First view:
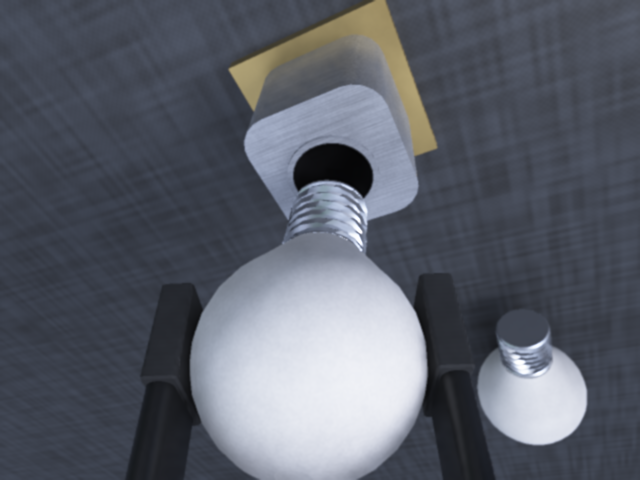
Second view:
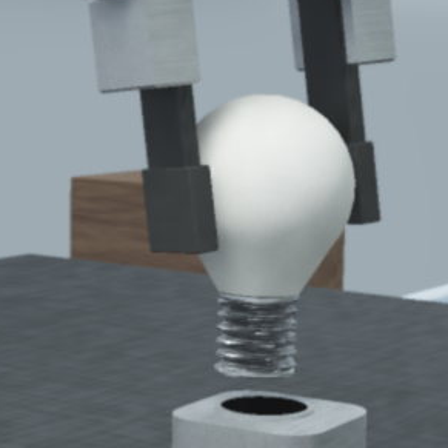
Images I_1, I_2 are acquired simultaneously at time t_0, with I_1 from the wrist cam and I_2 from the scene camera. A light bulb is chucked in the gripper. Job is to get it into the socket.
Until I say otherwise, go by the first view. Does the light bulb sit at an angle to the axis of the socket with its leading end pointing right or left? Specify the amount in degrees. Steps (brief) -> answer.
Leading end at [329, 209]
50 mm back along its center line: [313, 330]
If it were straight, that would be at [320, 329]
The difference has a component of 6.7 px left
At about 3.83 px/mm, that's 6.7 / 3.83 = 1.7 mm
Its tail end leans asin(1.7 / 50) = 2° that way, so its leading end points right
So: Right, 2°
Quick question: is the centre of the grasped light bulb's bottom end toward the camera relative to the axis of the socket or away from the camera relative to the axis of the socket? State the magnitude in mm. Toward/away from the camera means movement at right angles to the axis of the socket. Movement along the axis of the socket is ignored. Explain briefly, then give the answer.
The first view: leading end at [329, 209], socket at [333, 178]
The second view: leading end at [254, 372], socket at [264, 405]
Let g be the gap along the axis, d the offset away from the first view's camera, and s the offset to the right in the first view
s ≈ -0.4 mm
In the first view it looks 10.7 mm out along the axis: 0.57 g + 0.82 d = 10.7
In the second view it looks 10.5 mm out along the axis: 0.97 g + 0.19 d - 0.12 s = 10.5
Solving: g = 9.5 mm, d = 6.4 mm
So: Away, 6.4 mm
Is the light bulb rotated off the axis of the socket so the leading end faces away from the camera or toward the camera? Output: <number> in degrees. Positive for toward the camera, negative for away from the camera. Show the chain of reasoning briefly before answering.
Leading end at [329, 209]
50 mm back along its center line: [313, 330]
If it were straight, that would be at [320, 329]
The difference has a component of 1.3 px away from the camera
At about 2.37 px/mm, that's 1.3 / 2.37 = 0.5 mm
Its tail end leans asin(0.5 / 50) = 1° that way, so its leading end points toward the camera
So: +1
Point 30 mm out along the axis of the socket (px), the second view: [266, 311]
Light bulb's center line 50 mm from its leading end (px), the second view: [261, 215]
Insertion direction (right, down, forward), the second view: [-0.01, 0.99, 0.12]
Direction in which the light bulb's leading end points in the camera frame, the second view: [-0.04, 1.00, 0.09]
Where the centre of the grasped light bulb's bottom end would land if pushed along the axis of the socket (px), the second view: [254, 401]
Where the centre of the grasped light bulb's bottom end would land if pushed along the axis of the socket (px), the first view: [330, 192]
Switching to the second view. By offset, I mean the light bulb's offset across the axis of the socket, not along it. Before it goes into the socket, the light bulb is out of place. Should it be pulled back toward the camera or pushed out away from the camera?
Pulled back
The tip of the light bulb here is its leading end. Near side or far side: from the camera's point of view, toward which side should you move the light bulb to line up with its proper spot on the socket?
Near side
